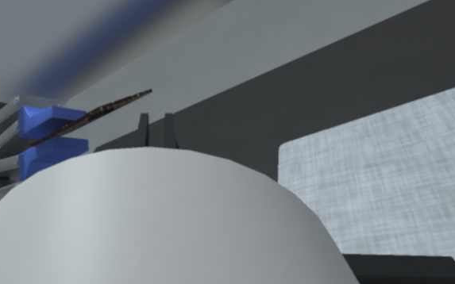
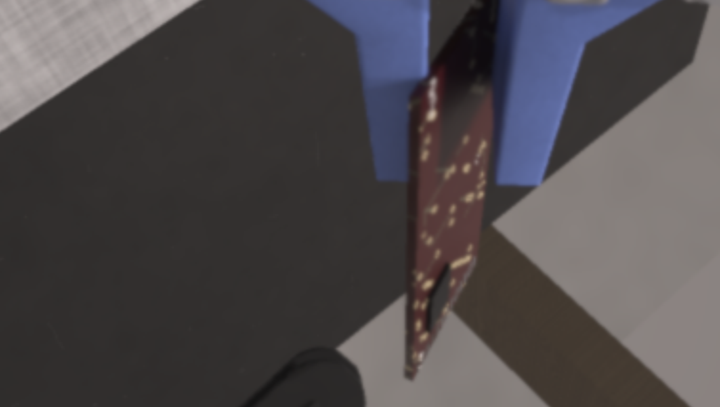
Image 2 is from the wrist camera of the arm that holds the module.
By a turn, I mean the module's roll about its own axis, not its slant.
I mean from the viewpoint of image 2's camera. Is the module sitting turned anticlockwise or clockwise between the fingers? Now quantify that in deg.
clockwise, 24°
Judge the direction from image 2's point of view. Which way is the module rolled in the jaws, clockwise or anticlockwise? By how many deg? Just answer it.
clockwise, 24°
